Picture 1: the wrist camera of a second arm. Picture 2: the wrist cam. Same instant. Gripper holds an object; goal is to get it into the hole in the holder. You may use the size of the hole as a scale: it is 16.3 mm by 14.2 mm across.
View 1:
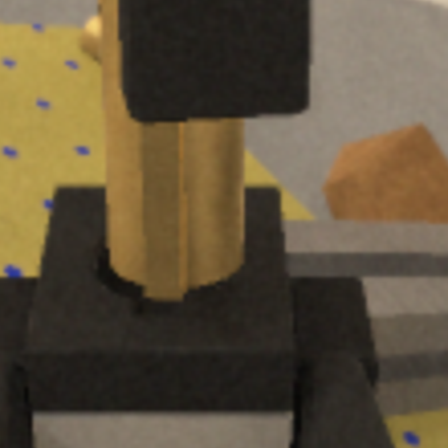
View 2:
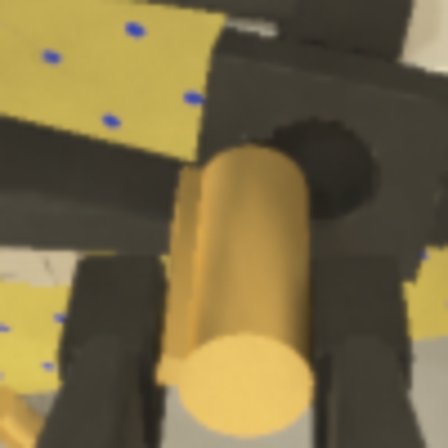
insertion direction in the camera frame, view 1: [0.00, 0.81, 0.59]
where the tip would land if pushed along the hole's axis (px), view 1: (177,298)
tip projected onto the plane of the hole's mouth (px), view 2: (258,172)
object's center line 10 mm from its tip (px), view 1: (174,162)
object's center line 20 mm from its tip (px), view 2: (248,294)
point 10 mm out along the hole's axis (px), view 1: (161,176)
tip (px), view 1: (176,256)
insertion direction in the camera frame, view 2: [0.15, -0.59, 0.79]
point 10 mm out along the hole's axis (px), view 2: (306,217)
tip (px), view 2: (251,193)
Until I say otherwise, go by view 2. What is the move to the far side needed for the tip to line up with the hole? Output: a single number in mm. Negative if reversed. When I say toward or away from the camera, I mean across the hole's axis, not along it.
-2.1
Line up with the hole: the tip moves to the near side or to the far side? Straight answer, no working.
near side
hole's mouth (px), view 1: (163,257)
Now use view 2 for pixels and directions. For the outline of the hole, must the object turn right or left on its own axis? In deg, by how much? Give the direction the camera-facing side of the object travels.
6 deg left
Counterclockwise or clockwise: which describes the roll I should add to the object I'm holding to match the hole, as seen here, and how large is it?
Counterclockwise, 6°.
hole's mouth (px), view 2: (317,173)
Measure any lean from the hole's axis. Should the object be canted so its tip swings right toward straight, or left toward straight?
Right
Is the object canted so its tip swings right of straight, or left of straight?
Left
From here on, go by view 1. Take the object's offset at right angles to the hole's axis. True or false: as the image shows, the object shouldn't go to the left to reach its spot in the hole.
False
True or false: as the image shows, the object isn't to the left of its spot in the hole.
True
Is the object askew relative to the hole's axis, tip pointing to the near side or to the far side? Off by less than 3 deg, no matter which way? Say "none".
near side
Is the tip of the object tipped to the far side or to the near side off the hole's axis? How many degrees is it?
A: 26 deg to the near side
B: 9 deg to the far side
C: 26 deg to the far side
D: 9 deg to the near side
D
